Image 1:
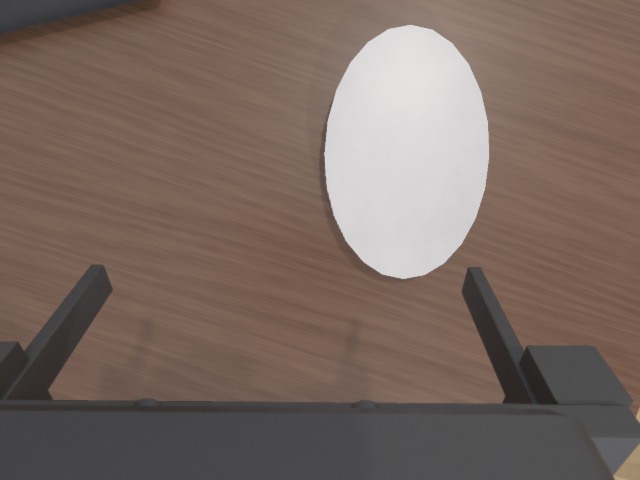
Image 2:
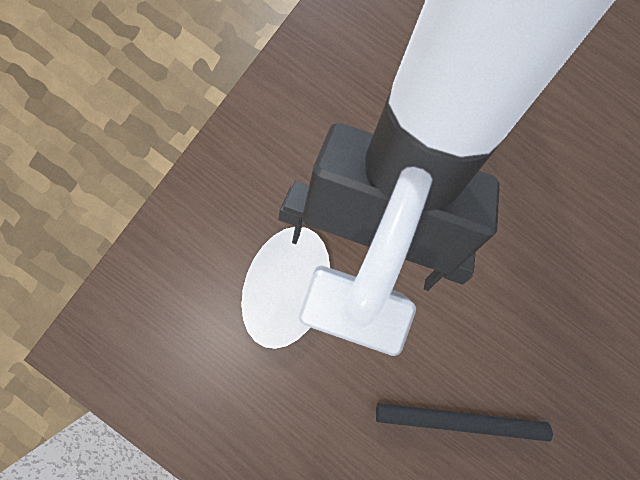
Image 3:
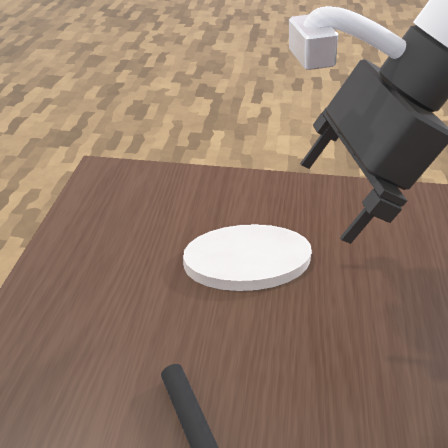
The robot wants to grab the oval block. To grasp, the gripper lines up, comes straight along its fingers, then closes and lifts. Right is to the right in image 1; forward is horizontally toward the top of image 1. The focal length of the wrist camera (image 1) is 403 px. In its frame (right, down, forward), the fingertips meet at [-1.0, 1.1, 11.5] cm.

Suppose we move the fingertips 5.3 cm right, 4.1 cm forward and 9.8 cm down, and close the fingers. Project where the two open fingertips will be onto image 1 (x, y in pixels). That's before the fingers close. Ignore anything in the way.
[307, 167] and [502, 168]

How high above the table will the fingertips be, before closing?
0.7 cm

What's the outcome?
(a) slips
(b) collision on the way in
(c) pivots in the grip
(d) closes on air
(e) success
e
